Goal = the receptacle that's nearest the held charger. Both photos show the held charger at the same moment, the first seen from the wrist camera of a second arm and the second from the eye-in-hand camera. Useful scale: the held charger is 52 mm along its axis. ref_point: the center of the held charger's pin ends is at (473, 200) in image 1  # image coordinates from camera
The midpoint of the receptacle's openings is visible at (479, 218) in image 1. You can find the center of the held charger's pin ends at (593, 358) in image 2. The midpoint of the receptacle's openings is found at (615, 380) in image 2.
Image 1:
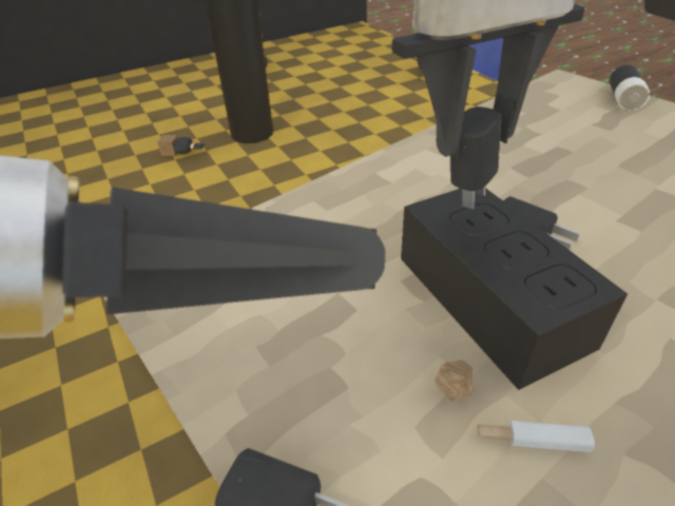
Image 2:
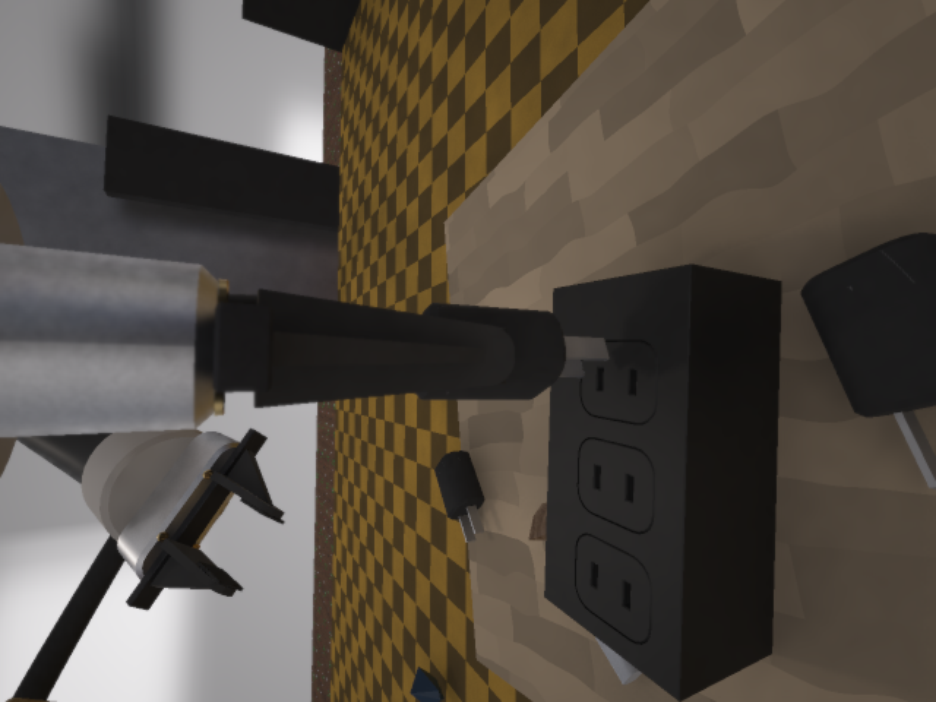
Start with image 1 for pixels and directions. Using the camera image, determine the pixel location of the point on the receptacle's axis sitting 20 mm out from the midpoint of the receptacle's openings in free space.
(484, 189)

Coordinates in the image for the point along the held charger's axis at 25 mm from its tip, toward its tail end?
(474, 164)

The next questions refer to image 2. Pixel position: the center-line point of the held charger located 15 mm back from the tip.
(548, 357)

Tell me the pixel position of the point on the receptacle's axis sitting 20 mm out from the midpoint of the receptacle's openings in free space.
(563, 380)

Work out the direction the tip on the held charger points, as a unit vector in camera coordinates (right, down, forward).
[0.94, 0.04, 0.33]

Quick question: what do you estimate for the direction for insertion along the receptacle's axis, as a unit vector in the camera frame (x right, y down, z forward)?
[0.88, 0.03, 0.48]

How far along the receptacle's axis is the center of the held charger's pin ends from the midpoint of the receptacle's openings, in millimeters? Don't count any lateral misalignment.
9 mm

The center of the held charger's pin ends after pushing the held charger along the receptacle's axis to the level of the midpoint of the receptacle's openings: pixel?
(615, 359)

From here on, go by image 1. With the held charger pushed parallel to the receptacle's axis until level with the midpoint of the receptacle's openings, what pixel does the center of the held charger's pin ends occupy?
(471, 213)

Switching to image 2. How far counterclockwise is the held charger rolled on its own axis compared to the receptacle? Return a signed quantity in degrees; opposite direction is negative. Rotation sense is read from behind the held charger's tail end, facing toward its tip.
25

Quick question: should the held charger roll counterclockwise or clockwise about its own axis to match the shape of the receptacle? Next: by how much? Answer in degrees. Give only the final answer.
25° clockwise

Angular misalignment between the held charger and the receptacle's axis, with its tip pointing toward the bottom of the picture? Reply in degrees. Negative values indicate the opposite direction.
1

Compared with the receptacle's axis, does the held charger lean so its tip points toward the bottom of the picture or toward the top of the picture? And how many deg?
1° down

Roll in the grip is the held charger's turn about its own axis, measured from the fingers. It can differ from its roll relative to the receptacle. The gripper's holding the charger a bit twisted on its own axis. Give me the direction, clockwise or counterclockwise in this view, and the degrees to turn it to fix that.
Clockwise, 25°

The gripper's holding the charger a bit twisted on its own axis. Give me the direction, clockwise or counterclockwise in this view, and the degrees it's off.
Counterclockwise, 25°

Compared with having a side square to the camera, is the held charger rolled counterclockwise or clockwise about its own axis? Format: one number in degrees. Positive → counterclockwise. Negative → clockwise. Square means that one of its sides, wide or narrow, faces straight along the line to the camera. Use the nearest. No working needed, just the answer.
25

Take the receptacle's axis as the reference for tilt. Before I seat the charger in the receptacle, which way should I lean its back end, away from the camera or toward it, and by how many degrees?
Toward the camera, by 9 degrees.
